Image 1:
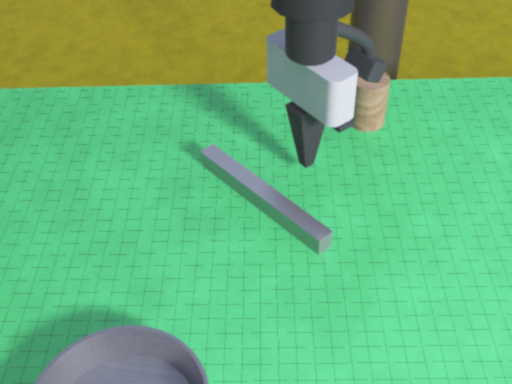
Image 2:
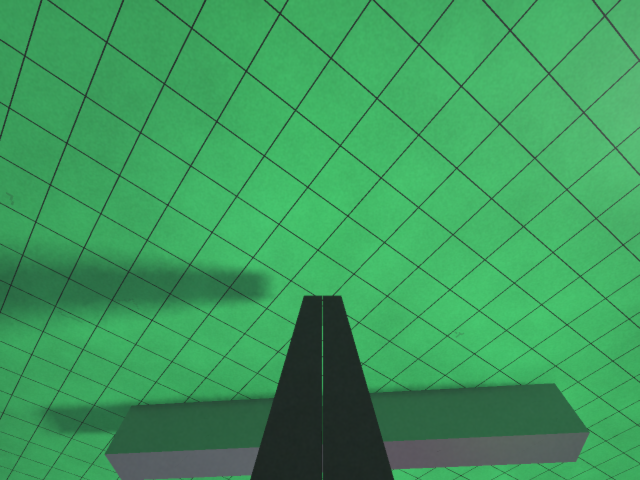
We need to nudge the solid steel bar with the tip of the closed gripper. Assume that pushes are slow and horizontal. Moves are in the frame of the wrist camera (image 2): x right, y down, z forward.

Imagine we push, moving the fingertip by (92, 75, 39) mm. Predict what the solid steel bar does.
It slides, and turns clockwise by about 20° (seen from above).

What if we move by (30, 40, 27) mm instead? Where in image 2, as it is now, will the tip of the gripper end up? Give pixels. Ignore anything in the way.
(394, 391)
